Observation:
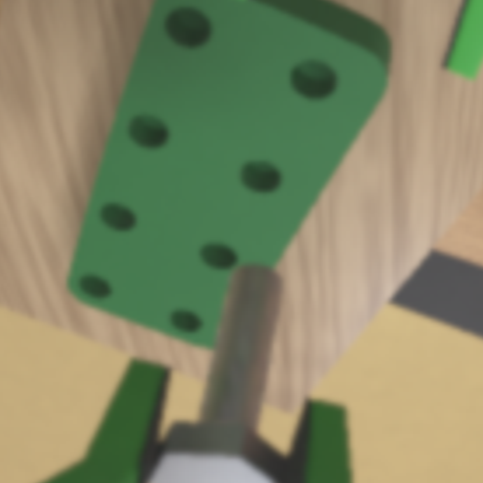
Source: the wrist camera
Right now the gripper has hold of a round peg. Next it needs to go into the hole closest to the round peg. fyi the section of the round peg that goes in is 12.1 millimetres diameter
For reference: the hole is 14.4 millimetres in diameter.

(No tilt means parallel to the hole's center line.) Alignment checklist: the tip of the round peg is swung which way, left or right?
left

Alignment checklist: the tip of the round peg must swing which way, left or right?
right

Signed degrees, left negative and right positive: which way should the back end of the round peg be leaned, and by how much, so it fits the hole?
-2°
